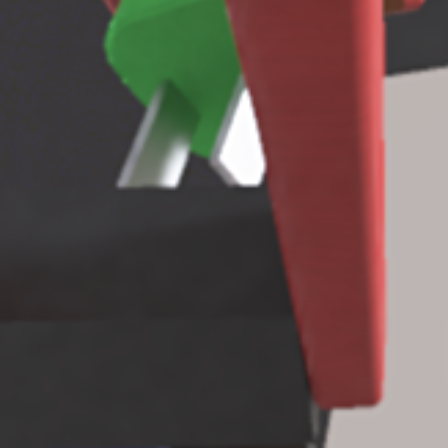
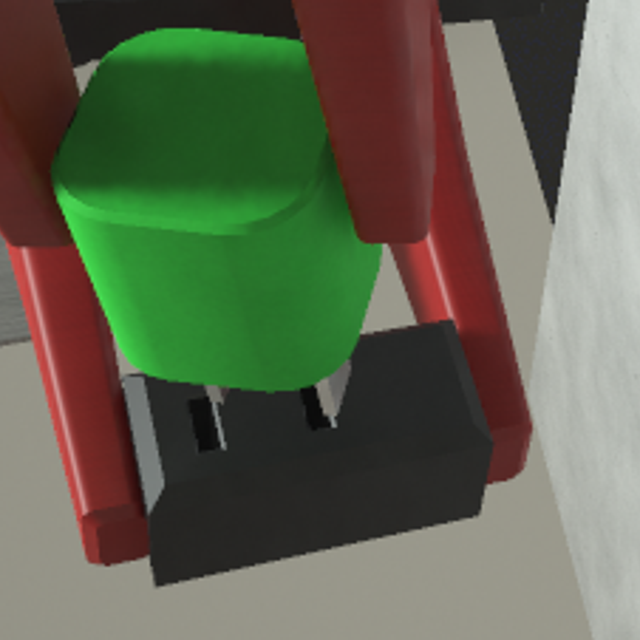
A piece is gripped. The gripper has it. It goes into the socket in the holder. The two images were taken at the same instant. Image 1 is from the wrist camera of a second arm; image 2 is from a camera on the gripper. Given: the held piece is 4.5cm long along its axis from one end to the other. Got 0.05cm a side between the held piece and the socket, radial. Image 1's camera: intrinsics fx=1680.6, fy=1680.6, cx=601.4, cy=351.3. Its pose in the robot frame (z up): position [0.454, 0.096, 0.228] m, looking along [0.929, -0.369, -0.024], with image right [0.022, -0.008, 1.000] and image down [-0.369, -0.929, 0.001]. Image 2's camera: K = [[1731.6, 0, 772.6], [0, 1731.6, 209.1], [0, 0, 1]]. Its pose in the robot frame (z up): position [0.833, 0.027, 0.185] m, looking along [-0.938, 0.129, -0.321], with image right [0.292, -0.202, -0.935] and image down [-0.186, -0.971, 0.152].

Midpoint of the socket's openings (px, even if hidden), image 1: (180, 240)
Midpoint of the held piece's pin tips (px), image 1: (183, 195)
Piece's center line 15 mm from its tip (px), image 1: (218, 101)
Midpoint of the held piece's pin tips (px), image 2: (282, 387)
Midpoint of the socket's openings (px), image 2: (260, 411)
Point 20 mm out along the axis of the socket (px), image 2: (261, 312)
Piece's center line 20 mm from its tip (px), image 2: (250, 281)
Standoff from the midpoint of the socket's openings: 11 mm
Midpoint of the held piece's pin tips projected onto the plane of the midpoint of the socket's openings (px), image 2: (280, 438)
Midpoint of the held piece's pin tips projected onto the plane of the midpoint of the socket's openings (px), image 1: (172, 268)
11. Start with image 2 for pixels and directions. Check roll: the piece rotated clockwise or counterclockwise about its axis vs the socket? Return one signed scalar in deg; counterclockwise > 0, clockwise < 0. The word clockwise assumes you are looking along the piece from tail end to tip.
-27
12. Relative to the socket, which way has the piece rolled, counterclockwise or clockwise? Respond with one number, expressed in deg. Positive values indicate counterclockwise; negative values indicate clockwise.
-27
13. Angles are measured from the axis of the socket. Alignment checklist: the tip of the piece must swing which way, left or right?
left
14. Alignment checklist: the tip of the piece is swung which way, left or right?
right
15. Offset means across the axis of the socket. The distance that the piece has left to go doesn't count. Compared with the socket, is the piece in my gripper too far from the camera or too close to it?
It's too close to the camera.
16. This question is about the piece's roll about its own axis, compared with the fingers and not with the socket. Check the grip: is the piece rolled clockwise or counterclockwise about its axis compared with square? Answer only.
Clockwise
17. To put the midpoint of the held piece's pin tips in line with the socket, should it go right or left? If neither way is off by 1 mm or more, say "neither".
Left
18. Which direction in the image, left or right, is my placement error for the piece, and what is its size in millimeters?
Right, 2 mm
